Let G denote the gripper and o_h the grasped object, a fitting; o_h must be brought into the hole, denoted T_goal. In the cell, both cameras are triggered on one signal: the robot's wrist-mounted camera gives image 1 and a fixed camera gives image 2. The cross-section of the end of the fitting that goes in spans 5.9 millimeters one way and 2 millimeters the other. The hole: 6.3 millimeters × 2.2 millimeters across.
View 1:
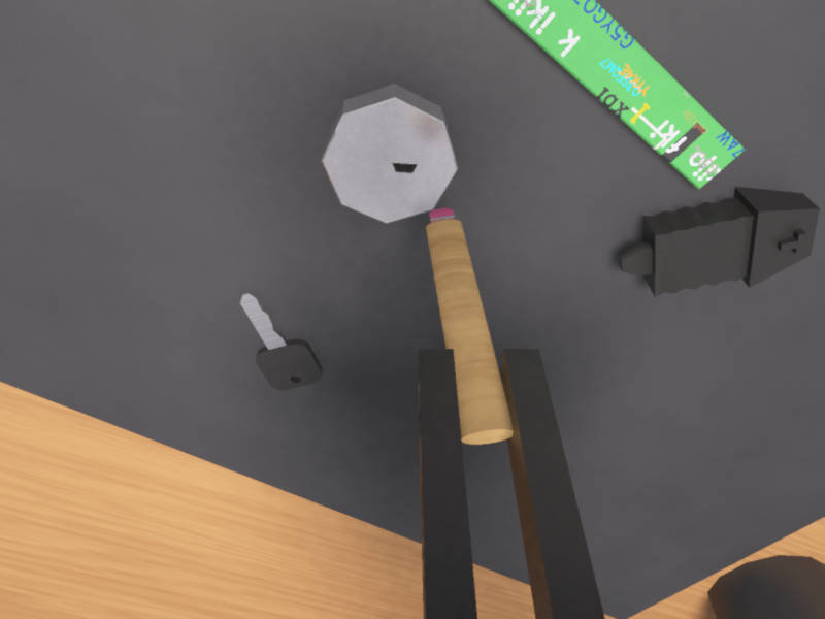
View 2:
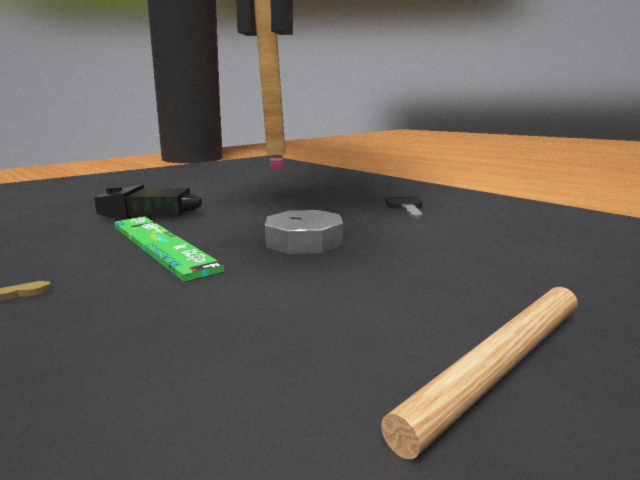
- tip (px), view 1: x=440, y=211
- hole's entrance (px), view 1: x=404, y=168
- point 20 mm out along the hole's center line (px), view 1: x=406, y=204
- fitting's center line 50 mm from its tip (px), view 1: x=468, y=344
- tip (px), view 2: x=277, y=169
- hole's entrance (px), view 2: x=296, y=218
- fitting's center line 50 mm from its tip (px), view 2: x=268, y=51
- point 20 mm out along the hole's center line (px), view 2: x=294, y=175
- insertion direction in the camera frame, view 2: [0.01, 0.95, 0.30]
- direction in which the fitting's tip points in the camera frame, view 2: [0.05, 0.95, 0.30]
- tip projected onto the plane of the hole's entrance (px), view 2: x=279, y=216
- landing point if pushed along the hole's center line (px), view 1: x=435, y=171
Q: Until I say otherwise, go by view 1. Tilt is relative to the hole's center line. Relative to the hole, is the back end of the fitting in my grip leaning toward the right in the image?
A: Yes
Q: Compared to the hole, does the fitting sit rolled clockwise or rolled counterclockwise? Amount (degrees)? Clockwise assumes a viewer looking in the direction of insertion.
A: counterclockwise, 12°
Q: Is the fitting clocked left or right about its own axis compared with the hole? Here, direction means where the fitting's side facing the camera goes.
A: left
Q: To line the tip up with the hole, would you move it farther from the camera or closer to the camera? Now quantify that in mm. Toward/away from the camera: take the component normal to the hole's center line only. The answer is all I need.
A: closer, 2 mm
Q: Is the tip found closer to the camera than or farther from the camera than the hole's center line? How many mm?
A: farther, 2 mm
